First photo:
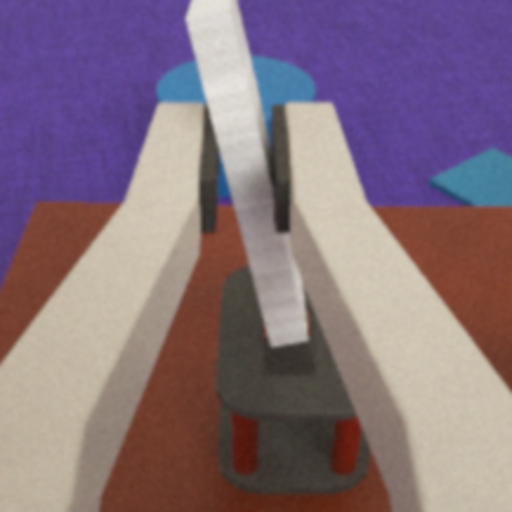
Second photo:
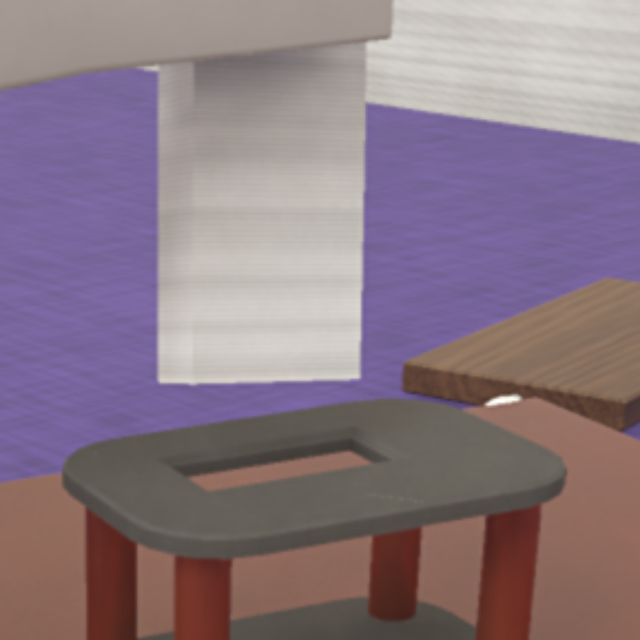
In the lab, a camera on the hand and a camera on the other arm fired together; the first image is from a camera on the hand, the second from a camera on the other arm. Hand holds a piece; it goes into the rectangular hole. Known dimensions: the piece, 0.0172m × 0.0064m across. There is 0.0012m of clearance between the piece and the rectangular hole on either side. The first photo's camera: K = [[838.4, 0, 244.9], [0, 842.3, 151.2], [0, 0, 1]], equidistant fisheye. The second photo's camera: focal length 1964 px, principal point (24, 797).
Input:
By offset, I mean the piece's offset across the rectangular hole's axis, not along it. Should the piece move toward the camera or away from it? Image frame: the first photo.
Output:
away
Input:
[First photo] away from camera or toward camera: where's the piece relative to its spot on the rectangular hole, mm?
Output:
toward camera, 2.7 mm
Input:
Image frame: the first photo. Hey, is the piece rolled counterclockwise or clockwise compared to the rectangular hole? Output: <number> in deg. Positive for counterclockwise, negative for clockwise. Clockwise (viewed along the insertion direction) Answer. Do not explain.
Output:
1
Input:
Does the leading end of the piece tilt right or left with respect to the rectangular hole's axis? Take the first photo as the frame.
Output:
right
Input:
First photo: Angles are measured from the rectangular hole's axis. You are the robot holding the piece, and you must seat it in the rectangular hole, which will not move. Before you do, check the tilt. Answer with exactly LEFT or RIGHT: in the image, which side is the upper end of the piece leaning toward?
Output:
LEFT
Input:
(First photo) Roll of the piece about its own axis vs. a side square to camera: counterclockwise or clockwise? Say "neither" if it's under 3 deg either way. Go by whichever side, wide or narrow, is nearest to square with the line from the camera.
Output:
clockwise
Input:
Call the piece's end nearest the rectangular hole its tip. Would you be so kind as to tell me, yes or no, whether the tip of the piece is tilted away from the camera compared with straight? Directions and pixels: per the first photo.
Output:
No
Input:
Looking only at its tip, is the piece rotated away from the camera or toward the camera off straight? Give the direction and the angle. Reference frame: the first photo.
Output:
Toward the camera, 6°
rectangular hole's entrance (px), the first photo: (287, 336)
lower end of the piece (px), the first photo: (287, 315)
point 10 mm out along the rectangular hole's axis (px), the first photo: (289, 296)
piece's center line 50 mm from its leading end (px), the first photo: (224, 55)
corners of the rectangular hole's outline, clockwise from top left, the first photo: (264, 303), (309, 303), (313, 372), (264, 372)
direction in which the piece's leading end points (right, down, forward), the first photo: [0.22, 0.90, 0.38]
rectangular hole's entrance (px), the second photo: (283, 457)
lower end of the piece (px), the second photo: (259, 380)
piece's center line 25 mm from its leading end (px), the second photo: (262, 90)
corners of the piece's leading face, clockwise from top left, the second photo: (158, 382), (321, 377), (359, 378), (192, 383)
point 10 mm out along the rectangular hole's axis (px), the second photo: (287, 351)
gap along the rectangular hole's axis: 7.6 mm
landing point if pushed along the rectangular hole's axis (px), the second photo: (257, 461)
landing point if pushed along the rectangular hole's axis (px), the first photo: (286, 346)
